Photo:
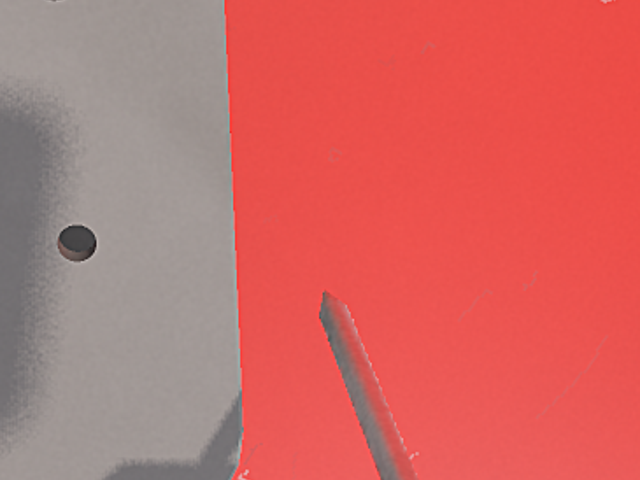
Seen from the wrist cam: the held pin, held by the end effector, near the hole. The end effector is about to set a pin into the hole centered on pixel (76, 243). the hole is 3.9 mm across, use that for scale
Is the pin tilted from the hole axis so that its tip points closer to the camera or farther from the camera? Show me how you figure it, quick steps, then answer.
If it were straight, the pin would be seen about 23° from end-on
It's seen about 31° from end-on
Its rear end leans 31 - 23 = 8° farther from the camera, so its tip points closer to the camera
=> Closer
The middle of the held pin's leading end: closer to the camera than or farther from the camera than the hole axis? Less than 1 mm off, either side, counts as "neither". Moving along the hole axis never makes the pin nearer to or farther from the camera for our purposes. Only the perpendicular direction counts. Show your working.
Tip at (325,292), hole at (76,243)
Gap along the axis ≈ 1.2 mm
Pushed straight in, it lands at (323,287)
Its miss has a component of 72.1 px farther from the camera
Scale that way ≈ 9.36 px/mm
Offset = 72.1 / 9.36 = 7.7 mm
=> Farther
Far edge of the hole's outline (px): (79,261)
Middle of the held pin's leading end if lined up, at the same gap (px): (76,247)
